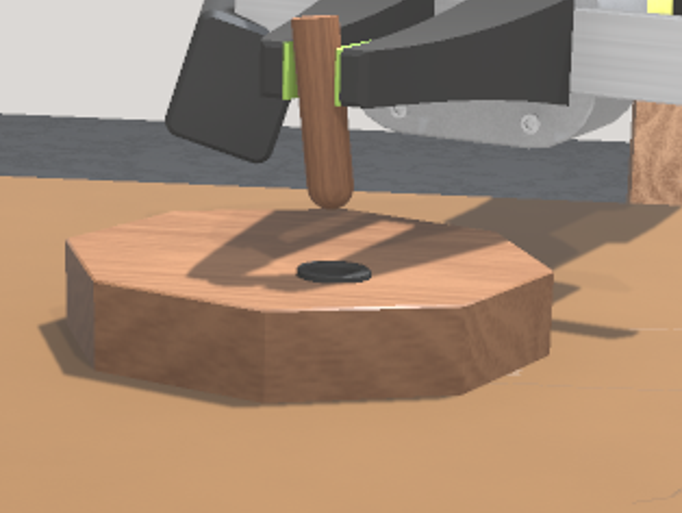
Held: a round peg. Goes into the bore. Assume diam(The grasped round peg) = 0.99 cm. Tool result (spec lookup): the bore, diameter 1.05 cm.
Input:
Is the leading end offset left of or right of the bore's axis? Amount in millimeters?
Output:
0.5 mm left
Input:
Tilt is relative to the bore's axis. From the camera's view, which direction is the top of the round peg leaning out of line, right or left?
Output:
Left
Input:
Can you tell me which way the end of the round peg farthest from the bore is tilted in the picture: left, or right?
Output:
Left
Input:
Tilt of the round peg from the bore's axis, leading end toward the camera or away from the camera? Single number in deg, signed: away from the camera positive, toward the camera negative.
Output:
-4
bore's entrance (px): (333, 268)
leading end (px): (332, 209)
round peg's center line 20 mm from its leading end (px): (323, 113)
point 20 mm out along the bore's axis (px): (336, 174)
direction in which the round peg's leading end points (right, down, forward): [0.07, 0.97, 0.24]
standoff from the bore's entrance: 12.8 mm
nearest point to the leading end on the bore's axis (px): (335, 208)
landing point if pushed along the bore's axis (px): (331, 269)
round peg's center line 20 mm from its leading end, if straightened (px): (335, 114)
